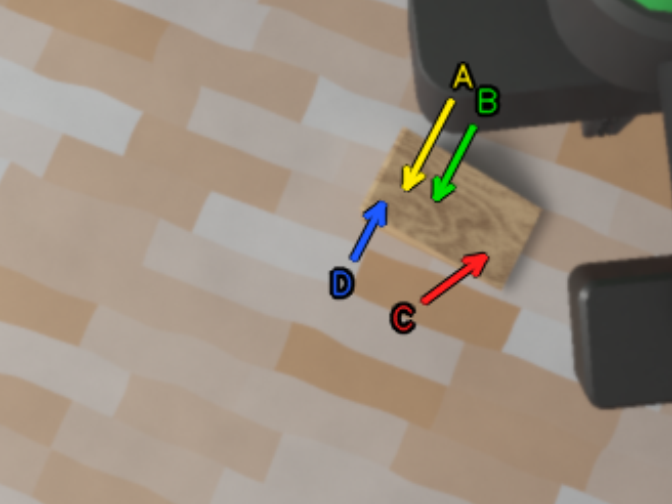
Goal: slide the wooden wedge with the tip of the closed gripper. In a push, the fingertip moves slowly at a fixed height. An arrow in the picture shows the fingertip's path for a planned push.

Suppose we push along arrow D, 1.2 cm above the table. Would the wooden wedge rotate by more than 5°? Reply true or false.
true
